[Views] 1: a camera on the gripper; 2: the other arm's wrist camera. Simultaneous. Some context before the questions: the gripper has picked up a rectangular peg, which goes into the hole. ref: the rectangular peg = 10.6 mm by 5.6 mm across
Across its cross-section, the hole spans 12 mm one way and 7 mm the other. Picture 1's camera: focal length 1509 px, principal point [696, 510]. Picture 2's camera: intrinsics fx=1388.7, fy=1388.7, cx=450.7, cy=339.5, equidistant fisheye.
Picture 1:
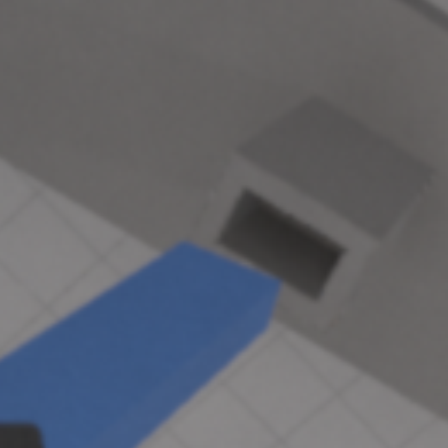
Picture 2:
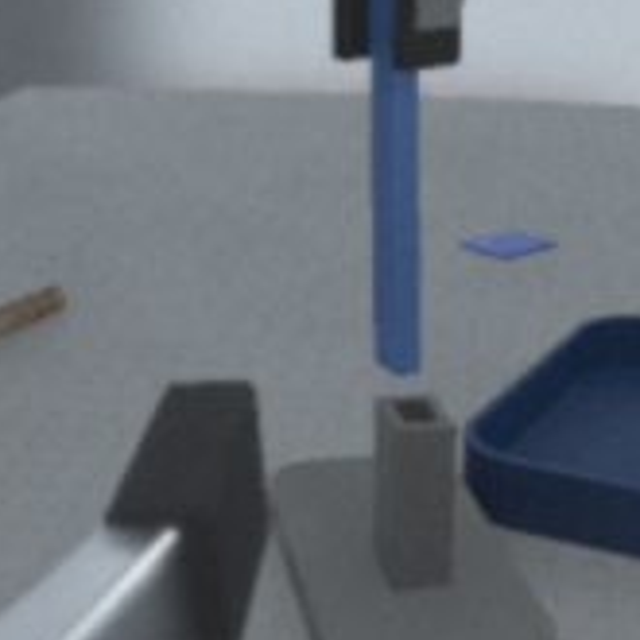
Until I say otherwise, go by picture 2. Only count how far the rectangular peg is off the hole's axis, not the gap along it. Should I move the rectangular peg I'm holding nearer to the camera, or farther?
I should move it nearer.
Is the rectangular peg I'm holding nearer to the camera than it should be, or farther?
It's farther than it should be.
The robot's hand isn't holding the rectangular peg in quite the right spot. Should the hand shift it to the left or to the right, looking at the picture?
It should shift it to the right.
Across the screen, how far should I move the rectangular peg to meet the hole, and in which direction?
4 mm to the right
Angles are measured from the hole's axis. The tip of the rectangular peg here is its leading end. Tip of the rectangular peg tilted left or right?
Right
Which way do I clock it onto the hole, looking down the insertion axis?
Clockwise
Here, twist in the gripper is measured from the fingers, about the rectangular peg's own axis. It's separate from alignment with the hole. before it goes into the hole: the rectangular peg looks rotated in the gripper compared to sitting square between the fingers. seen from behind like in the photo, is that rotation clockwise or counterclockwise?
clockwise
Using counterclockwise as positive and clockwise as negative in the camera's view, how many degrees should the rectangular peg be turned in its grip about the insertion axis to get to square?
+22°
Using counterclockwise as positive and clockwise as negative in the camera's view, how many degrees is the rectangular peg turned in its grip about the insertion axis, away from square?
-22°
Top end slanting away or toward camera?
away
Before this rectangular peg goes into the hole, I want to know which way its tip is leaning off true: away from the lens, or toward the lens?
Toward the lens
